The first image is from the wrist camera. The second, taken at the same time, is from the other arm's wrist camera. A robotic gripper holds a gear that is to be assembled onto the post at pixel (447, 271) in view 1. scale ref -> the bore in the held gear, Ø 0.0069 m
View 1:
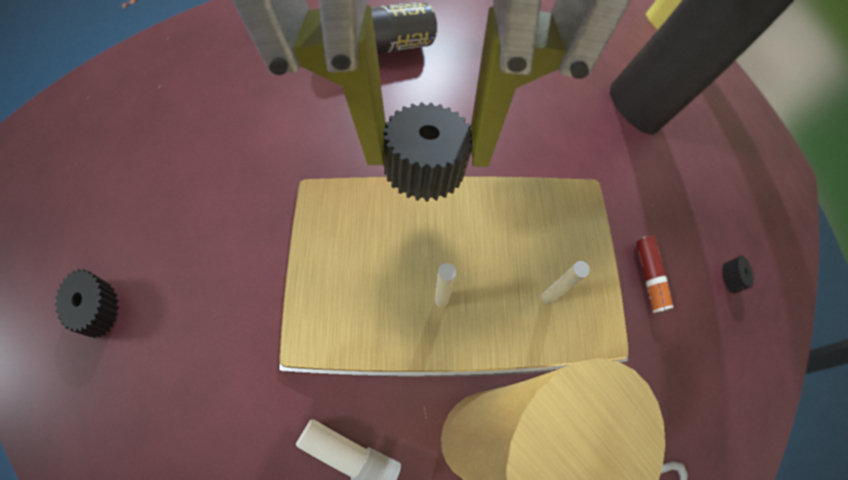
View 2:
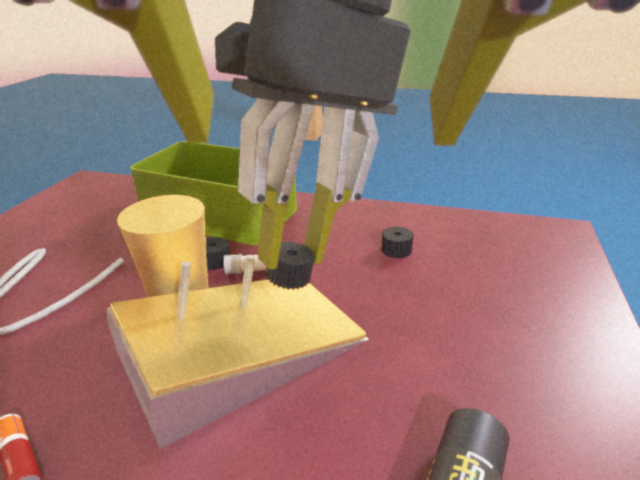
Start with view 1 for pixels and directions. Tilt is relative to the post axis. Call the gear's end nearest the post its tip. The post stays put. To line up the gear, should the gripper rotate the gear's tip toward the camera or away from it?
Rotate the tip 5° away from the camera.

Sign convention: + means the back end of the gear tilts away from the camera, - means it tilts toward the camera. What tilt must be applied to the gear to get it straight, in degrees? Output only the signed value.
-5

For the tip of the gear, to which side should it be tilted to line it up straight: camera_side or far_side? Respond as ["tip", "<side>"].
["tip", "far_side"]

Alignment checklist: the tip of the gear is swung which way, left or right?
left

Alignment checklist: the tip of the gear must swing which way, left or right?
right

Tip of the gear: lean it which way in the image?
Right

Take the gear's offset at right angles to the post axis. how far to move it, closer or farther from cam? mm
closer, 37.3 mm

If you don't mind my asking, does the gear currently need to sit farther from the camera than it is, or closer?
closer

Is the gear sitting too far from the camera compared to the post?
Yes

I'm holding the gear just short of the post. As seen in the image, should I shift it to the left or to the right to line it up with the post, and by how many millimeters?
To the right, 9.7 mm

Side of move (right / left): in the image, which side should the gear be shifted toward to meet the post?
Right

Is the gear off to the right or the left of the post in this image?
The left
